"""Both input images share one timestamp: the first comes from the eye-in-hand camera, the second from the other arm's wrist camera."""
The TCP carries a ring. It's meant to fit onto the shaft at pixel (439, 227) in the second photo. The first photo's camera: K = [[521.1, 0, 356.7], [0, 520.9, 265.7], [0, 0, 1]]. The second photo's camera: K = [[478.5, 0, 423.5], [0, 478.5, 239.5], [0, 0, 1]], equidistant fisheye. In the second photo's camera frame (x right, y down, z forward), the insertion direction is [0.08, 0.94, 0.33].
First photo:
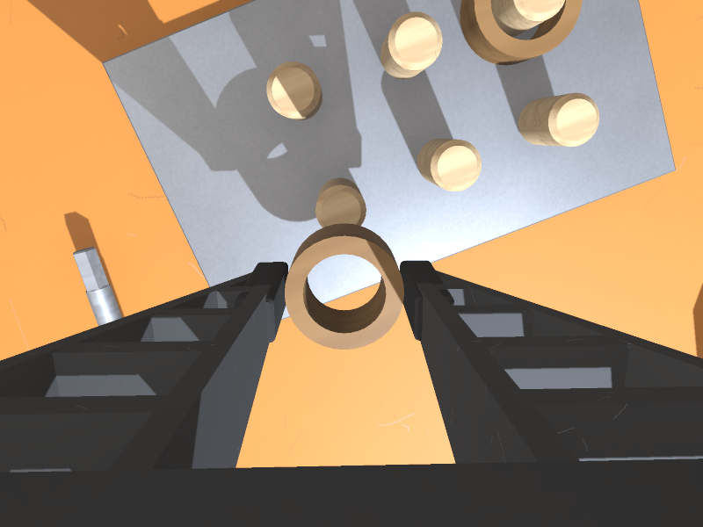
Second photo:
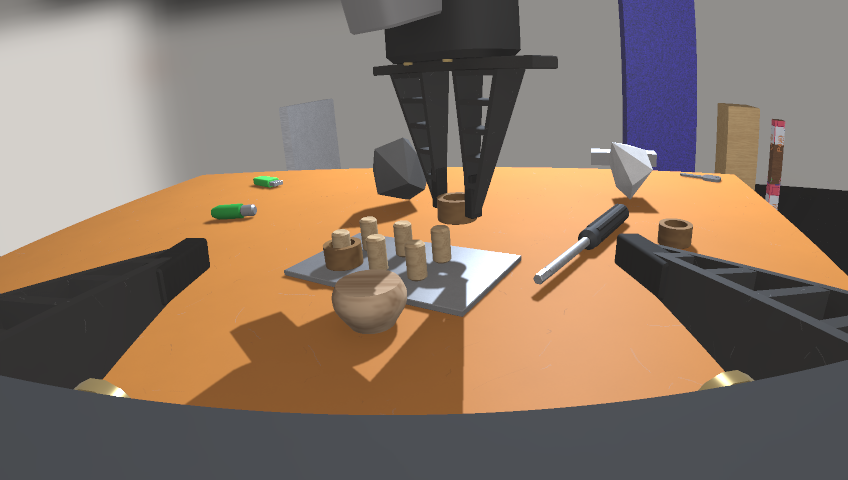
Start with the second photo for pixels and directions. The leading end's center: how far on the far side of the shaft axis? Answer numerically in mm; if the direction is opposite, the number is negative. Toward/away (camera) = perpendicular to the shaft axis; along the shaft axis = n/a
8.9
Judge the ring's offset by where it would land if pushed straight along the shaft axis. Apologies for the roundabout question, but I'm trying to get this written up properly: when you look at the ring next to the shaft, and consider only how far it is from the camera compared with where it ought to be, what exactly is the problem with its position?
It's too far from the camera
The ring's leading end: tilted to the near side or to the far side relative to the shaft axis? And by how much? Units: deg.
0°
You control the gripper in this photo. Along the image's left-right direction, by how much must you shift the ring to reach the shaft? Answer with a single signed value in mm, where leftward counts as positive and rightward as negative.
+10.3 mm
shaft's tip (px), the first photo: (341, 211)
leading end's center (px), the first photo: (344, 275)
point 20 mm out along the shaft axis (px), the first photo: (342, 228)
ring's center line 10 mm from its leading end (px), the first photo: (344, 289)
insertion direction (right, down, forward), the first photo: [-0.04, -0.25, 0.97]
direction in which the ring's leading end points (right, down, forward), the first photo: [-0.03, -0.26, 0.96]
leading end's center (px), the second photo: (457, 218)
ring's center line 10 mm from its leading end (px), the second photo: (456, 202)
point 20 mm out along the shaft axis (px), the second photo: (437, 192)
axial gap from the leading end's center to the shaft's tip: 1.4 mm
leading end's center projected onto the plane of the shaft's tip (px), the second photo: (457, 221)
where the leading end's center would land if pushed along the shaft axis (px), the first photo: (344, 273)
